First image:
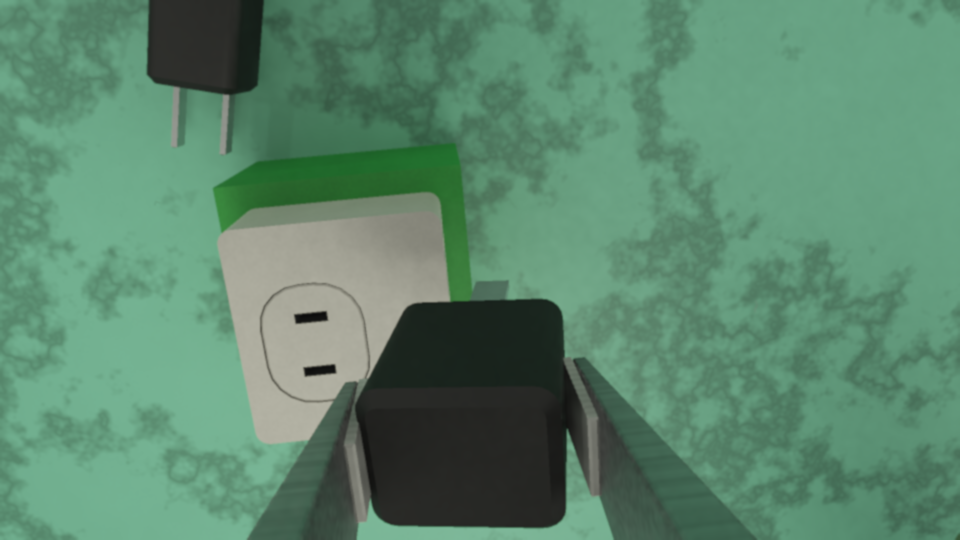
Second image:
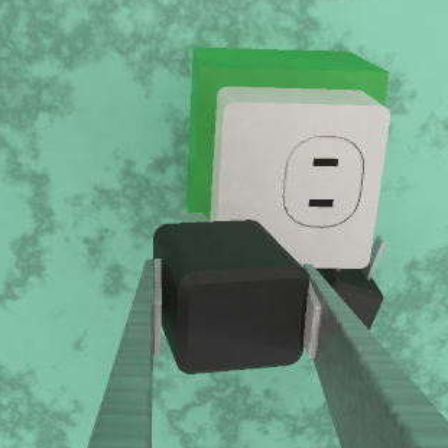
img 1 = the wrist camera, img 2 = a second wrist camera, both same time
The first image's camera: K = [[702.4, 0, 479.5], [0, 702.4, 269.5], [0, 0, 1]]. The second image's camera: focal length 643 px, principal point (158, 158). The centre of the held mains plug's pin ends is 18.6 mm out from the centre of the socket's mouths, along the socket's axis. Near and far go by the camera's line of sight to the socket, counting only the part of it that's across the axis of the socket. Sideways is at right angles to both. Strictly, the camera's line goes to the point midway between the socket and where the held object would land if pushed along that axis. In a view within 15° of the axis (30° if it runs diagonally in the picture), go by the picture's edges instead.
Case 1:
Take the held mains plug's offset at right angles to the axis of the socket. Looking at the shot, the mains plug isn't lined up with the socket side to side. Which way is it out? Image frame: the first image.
Right

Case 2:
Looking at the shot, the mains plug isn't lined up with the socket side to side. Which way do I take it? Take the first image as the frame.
Left

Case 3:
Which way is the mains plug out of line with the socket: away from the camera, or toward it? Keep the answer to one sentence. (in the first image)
It is out of line toward the camera.

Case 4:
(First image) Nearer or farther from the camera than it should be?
nearer

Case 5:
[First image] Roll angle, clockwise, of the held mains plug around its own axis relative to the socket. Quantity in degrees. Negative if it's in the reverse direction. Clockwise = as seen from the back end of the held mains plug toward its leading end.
0

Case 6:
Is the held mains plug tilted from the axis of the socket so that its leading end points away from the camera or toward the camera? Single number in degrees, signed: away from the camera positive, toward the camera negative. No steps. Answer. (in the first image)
-6

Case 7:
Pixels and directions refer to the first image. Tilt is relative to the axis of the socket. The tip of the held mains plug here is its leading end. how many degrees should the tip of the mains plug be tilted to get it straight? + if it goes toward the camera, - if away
-6°

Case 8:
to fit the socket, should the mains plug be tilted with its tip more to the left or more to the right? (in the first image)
left

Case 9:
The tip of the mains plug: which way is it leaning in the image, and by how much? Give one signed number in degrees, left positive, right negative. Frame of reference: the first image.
-10°

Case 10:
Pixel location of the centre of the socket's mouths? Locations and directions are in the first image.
(315, 344)

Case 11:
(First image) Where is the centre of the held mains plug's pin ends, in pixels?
(495, 313)

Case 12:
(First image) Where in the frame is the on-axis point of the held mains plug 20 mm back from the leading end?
(483, 364)

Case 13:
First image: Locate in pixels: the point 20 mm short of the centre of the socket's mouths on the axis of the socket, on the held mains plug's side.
(299, 384)

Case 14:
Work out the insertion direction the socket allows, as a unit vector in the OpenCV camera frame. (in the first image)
[-0.06, -0.29, 0.95]

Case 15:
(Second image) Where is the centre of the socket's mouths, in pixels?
(323, 183)

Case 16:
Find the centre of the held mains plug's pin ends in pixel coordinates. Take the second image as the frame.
(190, 237)

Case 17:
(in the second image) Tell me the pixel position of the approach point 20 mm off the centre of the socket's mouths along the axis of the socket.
(341, 209)

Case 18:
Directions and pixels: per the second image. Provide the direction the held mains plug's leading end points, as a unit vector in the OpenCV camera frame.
[-0.18, -0.24, 0.95]

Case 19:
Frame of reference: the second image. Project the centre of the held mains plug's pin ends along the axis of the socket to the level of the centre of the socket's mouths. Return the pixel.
(187, 210)

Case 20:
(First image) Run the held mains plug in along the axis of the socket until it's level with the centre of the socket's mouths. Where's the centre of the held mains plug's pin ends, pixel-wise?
(488, 284)
